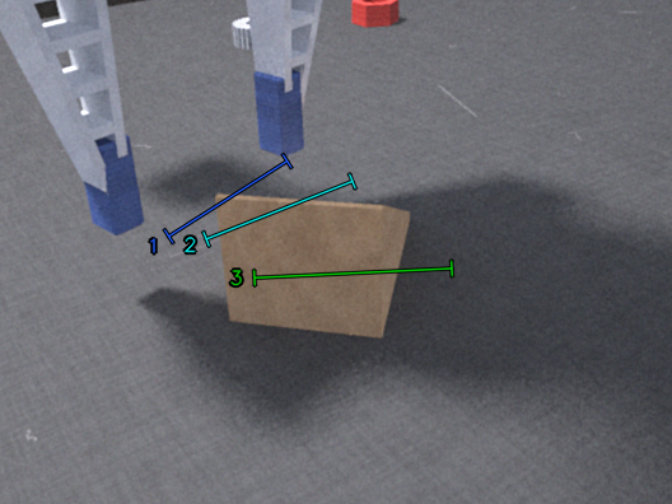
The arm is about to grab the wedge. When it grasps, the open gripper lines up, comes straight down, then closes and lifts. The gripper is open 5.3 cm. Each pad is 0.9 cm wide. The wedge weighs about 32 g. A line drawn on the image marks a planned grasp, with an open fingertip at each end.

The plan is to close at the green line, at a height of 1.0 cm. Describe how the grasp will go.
A finger hits the wedge on the way in.
